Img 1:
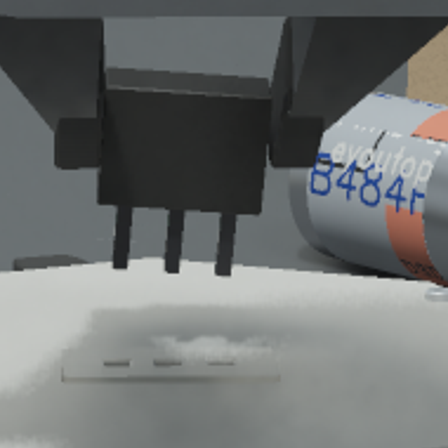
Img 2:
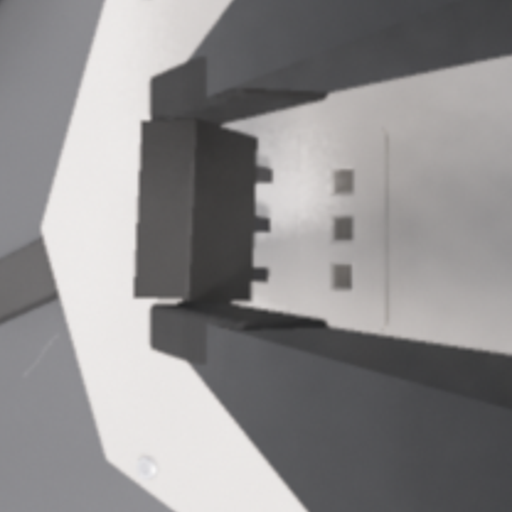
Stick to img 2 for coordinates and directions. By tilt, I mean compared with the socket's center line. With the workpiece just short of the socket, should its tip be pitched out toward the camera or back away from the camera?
Out toward the camera
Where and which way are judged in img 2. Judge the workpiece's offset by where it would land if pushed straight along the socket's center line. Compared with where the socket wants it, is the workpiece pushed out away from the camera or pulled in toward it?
Pushed out
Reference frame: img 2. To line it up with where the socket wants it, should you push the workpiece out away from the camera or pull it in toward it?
Pull in
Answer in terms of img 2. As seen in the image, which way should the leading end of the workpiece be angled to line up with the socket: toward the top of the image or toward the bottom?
top
